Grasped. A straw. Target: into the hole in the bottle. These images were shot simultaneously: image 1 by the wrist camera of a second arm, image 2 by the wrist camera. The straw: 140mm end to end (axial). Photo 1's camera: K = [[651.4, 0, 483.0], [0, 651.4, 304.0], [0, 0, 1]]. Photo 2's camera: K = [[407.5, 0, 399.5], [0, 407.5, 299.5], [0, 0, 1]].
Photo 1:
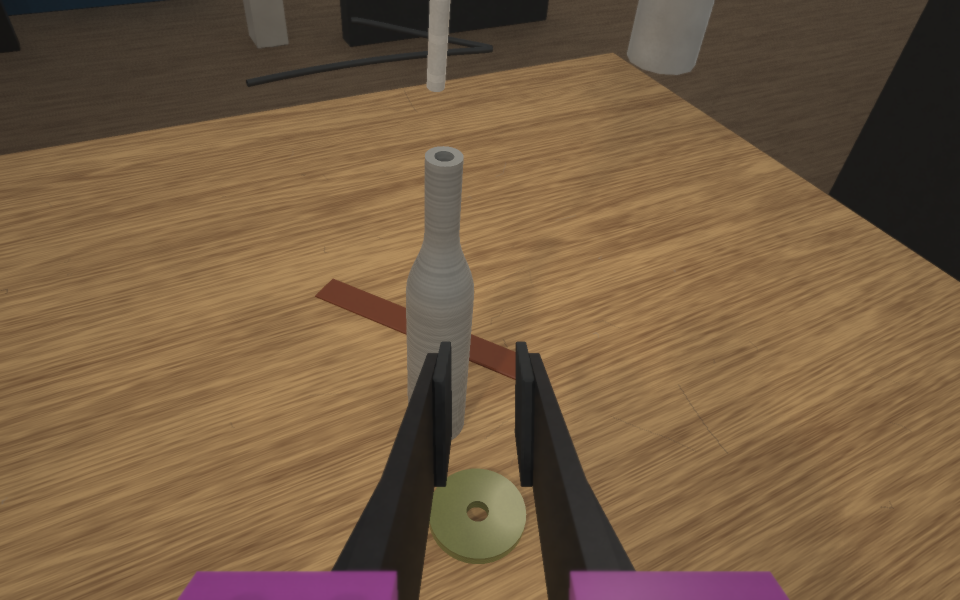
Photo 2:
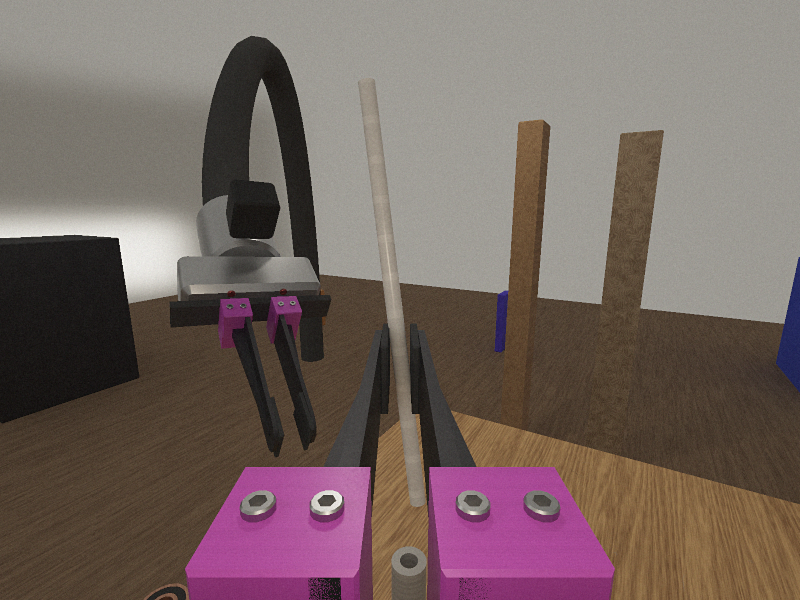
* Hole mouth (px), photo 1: [444, 156]
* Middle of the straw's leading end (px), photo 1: [435, 86]
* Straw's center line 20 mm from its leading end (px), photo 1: [438, 23]
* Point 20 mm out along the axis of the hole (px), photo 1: [446, 97]
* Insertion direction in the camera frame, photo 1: [-0.07, 0.72, 0.69]
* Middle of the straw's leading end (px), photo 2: [417, 502]
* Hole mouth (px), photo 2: [409, 560]
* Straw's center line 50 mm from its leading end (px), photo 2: [400, 360]
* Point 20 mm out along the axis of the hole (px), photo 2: [409, 512]
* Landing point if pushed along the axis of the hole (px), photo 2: [417, 557]
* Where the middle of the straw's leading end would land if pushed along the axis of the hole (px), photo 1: [434, 154]
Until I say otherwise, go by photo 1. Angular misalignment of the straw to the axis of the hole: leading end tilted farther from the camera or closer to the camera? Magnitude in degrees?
Farther, 10 deg
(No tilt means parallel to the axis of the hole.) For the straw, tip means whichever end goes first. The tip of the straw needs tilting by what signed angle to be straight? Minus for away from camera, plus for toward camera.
+10°
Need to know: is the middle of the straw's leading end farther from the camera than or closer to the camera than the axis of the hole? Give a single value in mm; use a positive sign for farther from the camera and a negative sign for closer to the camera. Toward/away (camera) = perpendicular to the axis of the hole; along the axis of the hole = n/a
0.7
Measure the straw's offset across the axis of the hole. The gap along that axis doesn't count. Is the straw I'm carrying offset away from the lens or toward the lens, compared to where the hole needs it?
It's offset away from the lens.
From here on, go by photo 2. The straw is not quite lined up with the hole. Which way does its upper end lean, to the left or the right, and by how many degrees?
To the left, 7°
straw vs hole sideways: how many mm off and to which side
2.9 mm, right
